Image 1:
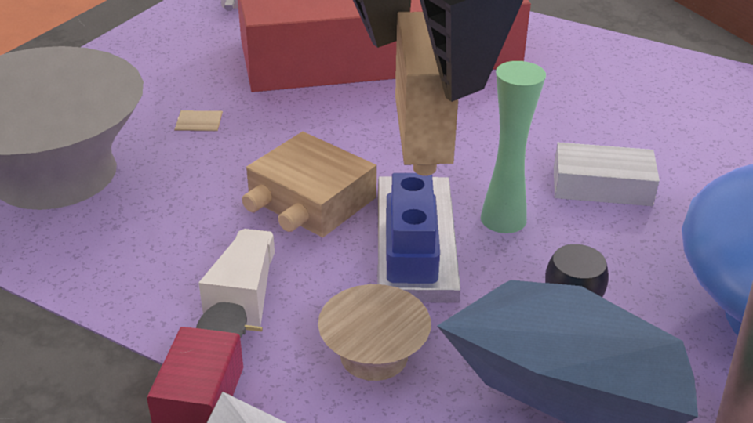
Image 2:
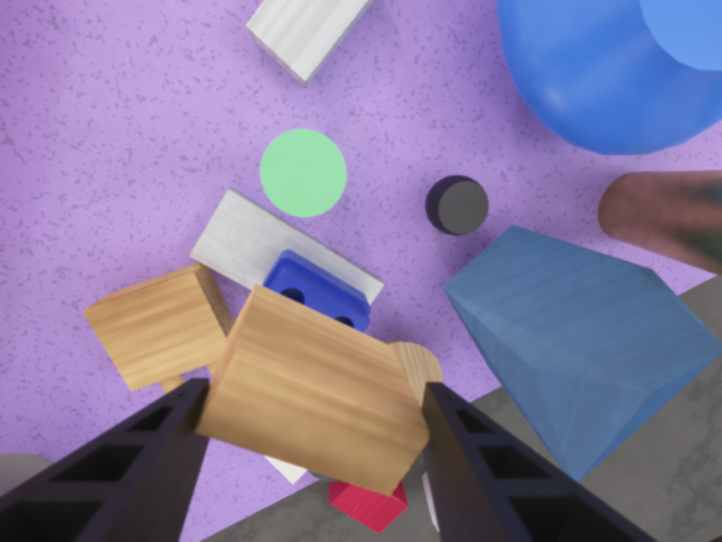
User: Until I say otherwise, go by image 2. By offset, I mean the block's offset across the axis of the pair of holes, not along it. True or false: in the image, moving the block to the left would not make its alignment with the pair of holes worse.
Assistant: False
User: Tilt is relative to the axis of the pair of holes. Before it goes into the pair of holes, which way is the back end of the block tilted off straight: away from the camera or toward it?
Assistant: The back end is tilted 2° away from the camera.
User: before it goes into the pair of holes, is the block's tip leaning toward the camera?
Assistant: yes
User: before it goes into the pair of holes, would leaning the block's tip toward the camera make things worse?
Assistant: yes
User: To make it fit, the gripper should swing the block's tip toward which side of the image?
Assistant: Right
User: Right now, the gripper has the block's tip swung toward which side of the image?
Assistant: Left
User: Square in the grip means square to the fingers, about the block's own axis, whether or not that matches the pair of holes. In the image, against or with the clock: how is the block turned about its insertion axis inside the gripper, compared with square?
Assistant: with the clock
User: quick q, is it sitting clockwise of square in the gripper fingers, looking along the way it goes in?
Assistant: yes
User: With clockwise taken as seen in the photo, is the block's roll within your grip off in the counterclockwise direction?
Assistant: No
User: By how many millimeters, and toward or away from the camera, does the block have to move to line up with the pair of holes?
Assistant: 5 mm away from the camera.
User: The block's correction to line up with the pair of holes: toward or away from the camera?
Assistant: Away
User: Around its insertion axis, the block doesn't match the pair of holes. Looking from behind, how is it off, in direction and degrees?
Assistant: Counter-clockwise by 3°
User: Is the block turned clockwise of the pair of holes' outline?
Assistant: No.
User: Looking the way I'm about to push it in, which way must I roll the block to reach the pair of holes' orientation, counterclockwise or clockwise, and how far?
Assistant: Clockwise, 3°.
